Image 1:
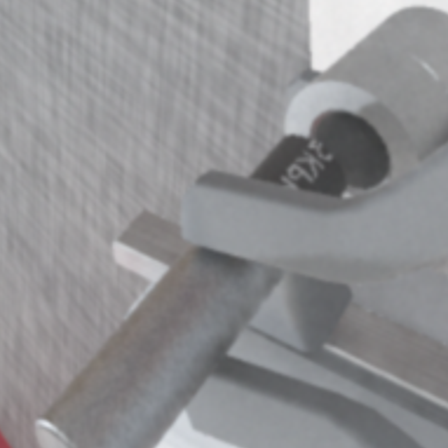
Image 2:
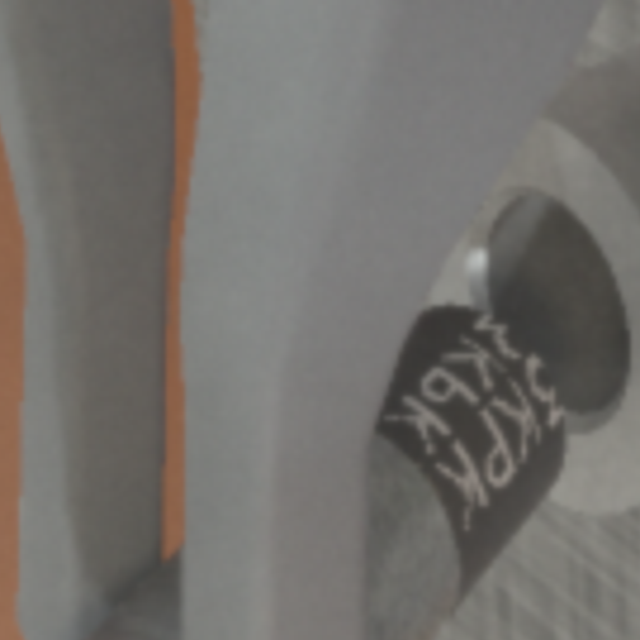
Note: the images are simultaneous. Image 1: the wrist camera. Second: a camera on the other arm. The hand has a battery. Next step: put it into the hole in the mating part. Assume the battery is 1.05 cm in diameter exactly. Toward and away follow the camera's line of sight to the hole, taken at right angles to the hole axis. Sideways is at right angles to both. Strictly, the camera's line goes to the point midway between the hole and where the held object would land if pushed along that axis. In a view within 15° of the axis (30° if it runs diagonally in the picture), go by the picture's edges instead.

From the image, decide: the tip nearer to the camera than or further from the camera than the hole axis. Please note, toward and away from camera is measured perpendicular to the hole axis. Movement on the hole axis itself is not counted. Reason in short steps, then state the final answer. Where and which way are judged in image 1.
Image 1: tip at x=313, y=165, hole at x=349, y=152
Image 2: tip at x=480, y=402, hole at x=545, y=308
Let g be the gap along the axis, d the offset away from image 1's camera, and s the offset to the right in image 1
s ≈ -2.0 mm
In image 1 it looks 4.5 mm out along the axis: 0.67 g + 0.75 d + 0.01 s = 4.5
In image 2 it looks 4.7 mm out along the axis: 0.8 g - 0.17 d - 0.58 s = 4.7
Solving: g = 4.8 mm, d = 1.7 mm
=> Further

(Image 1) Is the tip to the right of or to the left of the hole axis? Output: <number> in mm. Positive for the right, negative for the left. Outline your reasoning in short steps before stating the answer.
Tip at x=313, y=165, hole at x=349, y=152
Gap along the axis ≈ 4.8 mm
Pushed straight in, it lands at x=331, y=148
Its miss has a component of 16.2 px to the left
Scale that way ≈ 8.02 px/mm
Offset = 16.2 / 8.02 = 2.0 mm
=> -2.0

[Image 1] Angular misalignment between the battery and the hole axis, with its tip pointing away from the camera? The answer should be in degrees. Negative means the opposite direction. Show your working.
Tip at x=313, y=165
30 mm back along its center line: x=162, y=352
If it were straight, that would be at x=171, y=308
The difference has a component of 43.0 px further from the camera
At about 5.76 px/mm, that's 43.0 / 5.76 = 7.5 mm
Its tail end leans asin(7.5 / 30) = 14° that way, so its tip points nearer to the camera
=> -14
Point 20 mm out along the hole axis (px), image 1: x=268, y=237
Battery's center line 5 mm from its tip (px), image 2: x=422, y=466
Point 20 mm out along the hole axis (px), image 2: x=219, y=496
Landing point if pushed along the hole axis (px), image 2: x=549, y=360
